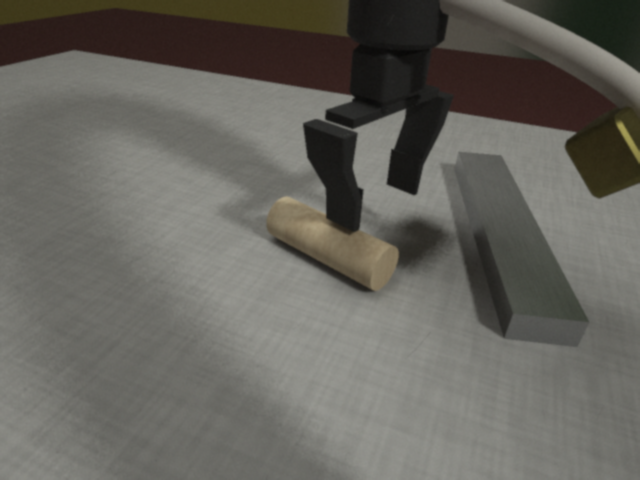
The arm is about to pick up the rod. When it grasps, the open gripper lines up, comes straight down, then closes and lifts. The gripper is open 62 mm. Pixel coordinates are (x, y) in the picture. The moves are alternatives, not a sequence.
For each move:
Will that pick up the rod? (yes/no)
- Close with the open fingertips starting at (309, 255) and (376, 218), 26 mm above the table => no
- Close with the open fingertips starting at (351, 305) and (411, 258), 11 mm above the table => yes
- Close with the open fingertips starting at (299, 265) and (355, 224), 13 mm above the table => yes
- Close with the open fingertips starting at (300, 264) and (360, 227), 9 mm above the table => yes
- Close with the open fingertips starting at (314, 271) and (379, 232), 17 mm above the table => yes
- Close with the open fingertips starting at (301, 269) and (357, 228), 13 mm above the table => yes
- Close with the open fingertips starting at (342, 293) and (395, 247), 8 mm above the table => yes
